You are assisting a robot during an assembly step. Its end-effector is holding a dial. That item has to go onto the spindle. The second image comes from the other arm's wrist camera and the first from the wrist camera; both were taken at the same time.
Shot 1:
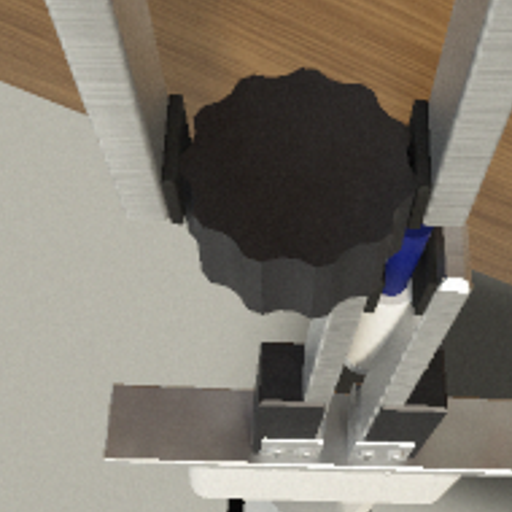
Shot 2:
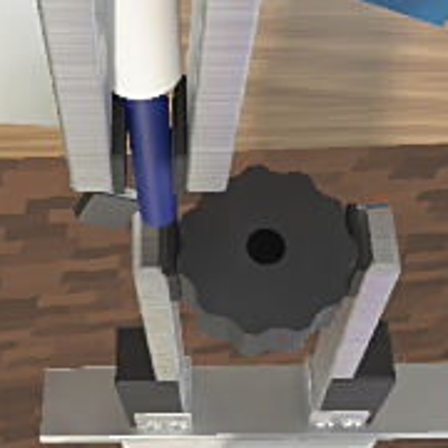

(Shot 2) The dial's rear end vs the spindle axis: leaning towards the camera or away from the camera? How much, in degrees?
10.8° away
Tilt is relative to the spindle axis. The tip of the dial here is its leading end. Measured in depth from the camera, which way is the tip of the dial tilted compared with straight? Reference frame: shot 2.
Toward the camera
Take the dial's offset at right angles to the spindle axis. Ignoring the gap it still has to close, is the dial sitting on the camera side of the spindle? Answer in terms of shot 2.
Yes
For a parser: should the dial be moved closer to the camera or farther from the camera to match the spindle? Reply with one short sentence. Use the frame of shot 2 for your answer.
It should be moved farther from the camera.
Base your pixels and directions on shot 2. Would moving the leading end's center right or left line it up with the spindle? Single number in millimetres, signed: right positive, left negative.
-20.0
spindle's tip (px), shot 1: [414, 218]
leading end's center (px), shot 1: [296, 220]
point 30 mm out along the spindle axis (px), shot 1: [440, 147]
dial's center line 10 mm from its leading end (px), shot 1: [297, 187]
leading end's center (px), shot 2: [265, 246]
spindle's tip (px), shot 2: [158, 210]
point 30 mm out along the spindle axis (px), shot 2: [167, 286]
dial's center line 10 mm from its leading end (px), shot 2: [262, 263]
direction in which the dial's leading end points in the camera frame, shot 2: [-0.06, -0.42, -0.91]
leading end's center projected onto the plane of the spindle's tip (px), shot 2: [267, 224]
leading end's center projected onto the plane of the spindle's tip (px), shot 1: [296, 236]
